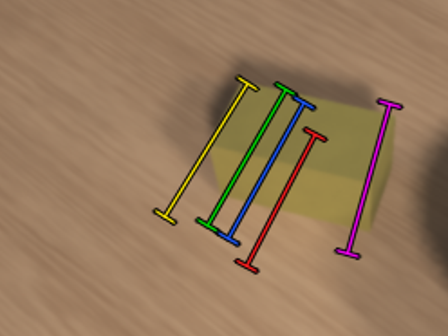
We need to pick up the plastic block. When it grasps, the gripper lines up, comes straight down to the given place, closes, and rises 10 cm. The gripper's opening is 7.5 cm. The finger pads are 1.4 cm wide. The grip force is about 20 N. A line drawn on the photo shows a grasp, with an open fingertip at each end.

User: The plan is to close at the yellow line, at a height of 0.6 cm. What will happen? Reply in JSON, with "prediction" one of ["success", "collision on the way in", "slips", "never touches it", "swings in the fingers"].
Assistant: {"prediction": "never touches it"}
